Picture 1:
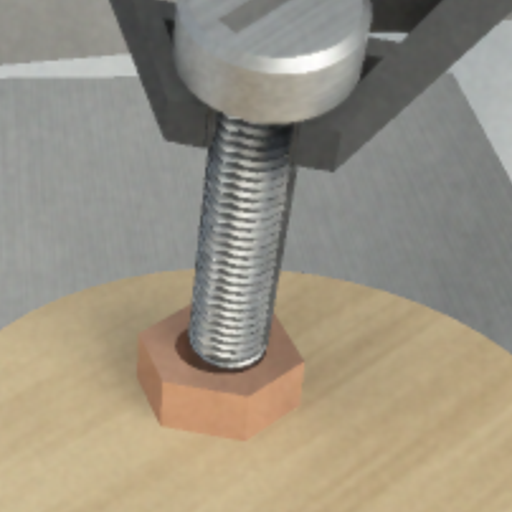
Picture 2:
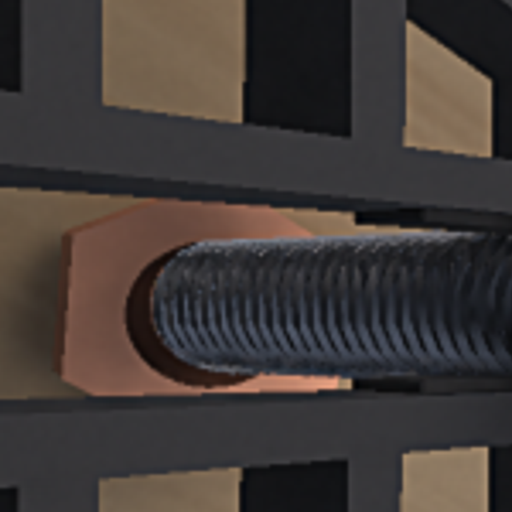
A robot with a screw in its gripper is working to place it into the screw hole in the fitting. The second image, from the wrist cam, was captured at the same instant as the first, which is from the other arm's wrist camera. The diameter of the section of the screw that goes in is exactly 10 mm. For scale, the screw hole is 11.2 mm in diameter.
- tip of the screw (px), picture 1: [228, 337]
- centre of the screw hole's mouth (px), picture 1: [220, 347]
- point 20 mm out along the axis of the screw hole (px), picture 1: [231, 207]
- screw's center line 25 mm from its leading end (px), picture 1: [246, 202]
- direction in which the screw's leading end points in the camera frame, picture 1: [-0.03, 0.60, 0.80]
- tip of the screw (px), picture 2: [217, 305]
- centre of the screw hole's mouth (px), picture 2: [213, 315]
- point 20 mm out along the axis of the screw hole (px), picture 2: [270, 338]
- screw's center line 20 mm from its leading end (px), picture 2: [375, 306]
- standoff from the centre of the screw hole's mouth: 2 mm
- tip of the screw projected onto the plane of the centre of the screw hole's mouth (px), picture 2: [213, 304]
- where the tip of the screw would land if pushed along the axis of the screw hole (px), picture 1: [227, 348]

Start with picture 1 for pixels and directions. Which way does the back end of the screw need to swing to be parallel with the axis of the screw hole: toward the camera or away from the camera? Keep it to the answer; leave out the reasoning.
away

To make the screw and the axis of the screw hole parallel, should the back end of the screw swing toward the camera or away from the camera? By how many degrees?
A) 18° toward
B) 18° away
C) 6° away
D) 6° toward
B

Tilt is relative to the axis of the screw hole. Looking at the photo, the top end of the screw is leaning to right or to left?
right

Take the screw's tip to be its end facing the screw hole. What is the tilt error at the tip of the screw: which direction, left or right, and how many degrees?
Left, 2°

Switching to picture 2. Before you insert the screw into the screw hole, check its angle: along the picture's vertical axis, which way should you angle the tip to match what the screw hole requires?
Up

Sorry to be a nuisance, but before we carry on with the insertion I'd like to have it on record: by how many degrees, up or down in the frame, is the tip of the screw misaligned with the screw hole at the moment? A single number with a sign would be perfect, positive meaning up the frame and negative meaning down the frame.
-3°
